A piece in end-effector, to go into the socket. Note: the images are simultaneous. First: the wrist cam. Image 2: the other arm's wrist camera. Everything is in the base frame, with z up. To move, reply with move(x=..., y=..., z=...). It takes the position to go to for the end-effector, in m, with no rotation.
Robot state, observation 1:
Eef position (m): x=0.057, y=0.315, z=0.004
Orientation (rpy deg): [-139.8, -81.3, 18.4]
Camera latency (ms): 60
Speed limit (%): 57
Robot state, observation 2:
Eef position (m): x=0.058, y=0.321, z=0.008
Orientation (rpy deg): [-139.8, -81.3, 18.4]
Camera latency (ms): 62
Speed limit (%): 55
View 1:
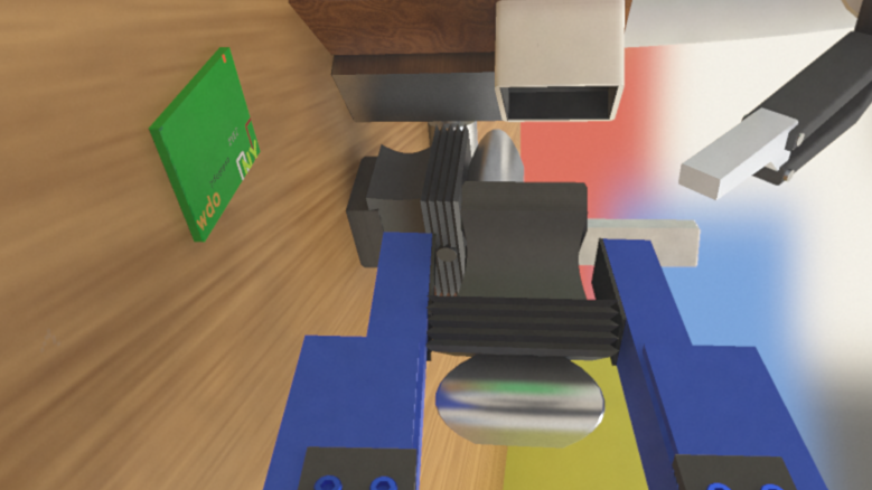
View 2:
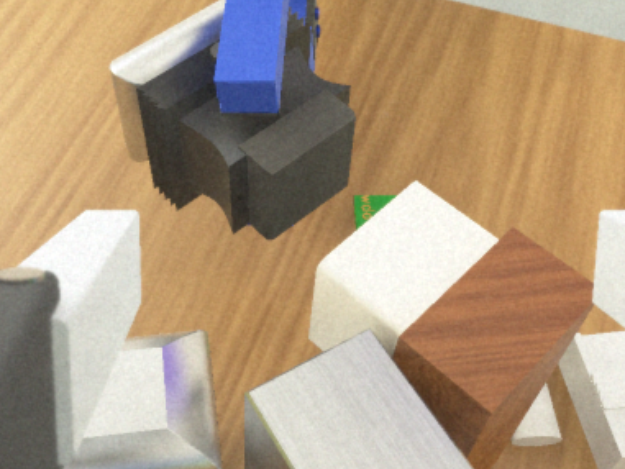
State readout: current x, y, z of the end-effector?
x=0.058, y=0.321, z=0.008

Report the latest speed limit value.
55%
